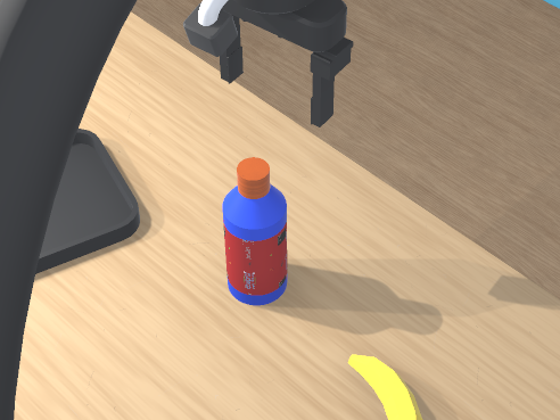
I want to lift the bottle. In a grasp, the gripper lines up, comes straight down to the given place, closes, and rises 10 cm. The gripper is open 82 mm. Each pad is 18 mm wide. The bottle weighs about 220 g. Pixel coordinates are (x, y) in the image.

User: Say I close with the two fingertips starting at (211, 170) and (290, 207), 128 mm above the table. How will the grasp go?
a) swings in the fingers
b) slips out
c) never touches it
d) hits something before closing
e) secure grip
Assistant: e
